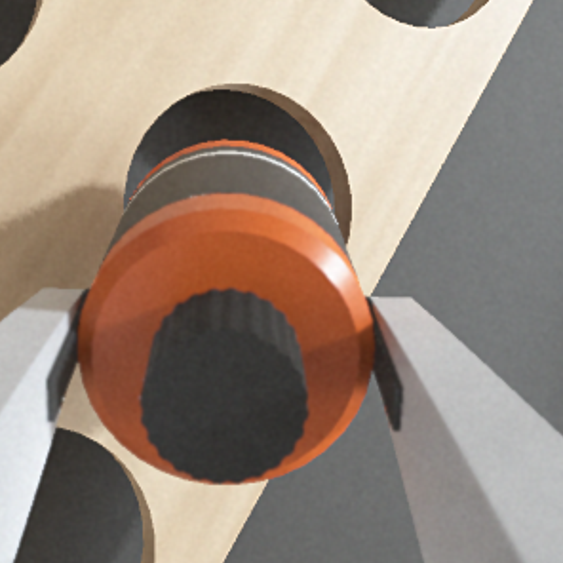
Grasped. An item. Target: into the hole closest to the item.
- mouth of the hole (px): (243, 206)
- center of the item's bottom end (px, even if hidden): (228, 243)
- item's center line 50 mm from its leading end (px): (224, 382)
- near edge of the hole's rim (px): (124, 213)
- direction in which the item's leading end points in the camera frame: [0.00, -0.23, 0.97]
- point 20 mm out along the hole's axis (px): (296, 199)
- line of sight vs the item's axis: 17°
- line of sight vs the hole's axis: 23°
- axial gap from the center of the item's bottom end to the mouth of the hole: 7.4 mm
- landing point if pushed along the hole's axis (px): (211, 244)
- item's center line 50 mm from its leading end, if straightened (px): (400, 239)
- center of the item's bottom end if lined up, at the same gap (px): (261, 203)

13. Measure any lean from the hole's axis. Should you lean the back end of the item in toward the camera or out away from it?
away

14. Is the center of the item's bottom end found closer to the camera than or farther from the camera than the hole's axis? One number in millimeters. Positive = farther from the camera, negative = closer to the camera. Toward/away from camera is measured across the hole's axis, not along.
-6.2

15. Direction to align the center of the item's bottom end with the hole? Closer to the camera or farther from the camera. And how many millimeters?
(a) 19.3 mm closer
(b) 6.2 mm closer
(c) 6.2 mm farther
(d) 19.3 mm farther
c
